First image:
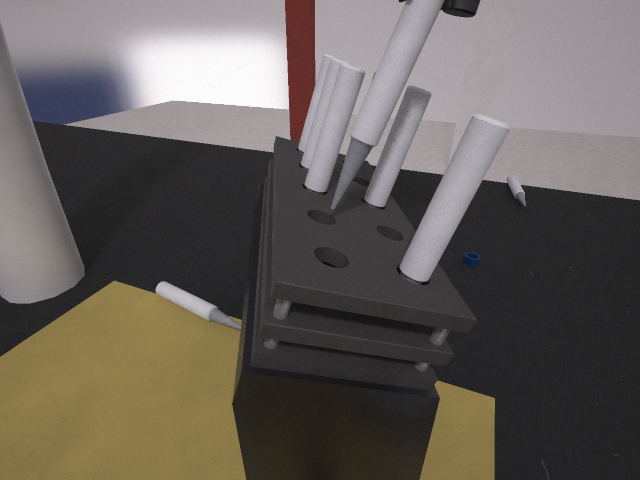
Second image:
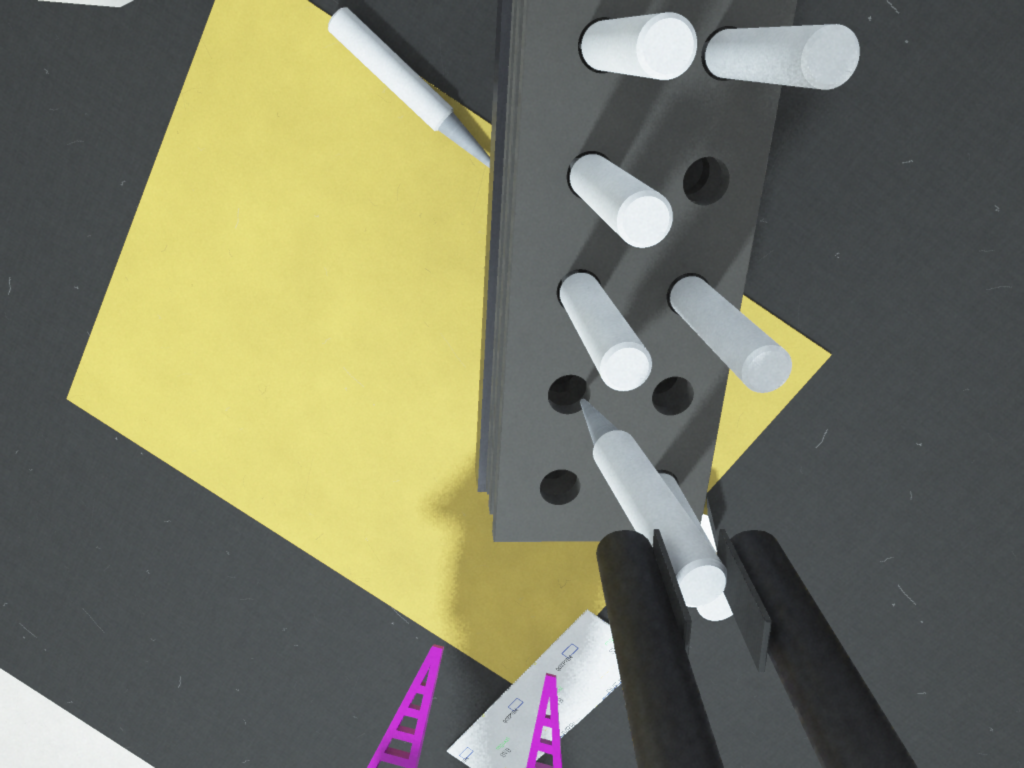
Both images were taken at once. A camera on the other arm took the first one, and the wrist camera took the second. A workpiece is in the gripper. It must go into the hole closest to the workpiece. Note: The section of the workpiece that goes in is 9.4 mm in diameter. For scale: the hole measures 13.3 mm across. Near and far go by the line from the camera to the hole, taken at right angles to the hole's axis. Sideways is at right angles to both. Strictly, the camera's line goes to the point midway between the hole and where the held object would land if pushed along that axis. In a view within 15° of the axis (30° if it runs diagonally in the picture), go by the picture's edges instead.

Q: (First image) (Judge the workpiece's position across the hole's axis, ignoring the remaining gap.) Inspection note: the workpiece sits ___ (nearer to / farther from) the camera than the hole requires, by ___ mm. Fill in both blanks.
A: Farther from, 1 mm
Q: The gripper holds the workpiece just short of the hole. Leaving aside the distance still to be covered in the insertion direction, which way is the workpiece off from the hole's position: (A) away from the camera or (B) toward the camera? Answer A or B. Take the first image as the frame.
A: A
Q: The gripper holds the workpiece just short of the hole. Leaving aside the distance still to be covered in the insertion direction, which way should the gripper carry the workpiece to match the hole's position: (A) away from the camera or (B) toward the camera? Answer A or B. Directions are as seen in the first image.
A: B
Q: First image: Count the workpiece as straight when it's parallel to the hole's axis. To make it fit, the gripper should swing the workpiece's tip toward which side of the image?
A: Right
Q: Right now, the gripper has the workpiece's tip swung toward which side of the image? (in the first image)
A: Left
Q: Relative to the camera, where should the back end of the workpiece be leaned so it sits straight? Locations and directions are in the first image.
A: Toward the camera
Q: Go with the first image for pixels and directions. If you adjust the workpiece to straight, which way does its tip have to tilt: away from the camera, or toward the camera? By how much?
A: Away from the camera, 2 degrees
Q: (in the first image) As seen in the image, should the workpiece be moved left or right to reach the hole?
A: Left
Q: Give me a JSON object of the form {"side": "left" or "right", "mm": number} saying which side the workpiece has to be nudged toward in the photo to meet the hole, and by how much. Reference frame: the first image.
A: {"side": "left", "mm": 3}
